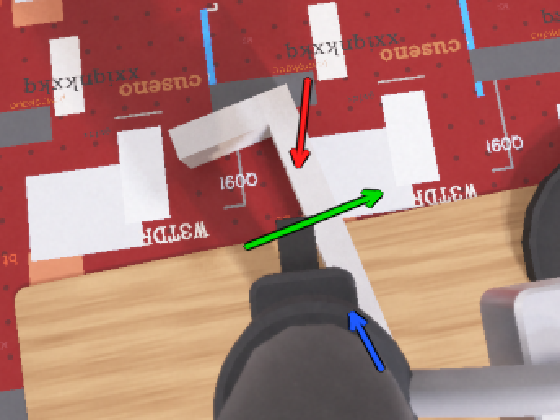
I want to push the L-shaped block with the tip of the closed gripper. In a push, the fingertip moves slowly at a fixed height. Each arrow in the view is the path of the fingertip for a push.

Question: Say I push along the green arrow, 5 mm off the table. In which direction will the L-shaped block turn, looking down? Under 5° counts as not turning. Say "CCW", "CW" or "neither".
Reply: CCW
